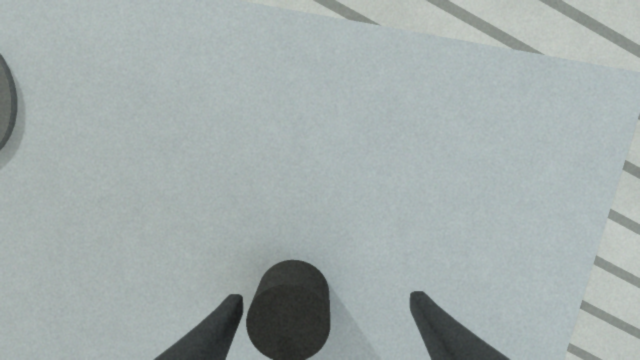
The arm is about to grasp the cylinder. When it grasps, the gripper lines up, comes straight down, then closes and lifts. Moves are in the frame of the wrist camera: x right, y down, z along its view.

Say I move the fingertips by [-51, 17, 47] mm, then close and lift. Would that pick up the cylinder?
No.

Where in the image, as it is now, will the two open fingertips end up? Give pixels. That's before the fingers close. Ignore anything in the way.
[176, 303] and [304, 301]

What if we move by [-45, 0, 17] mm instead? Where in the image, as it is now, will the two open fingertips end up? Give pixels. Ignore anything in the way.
[163, 291] and [313, 289]

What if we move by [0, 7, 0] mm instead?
[243, 319] and [409, 316]
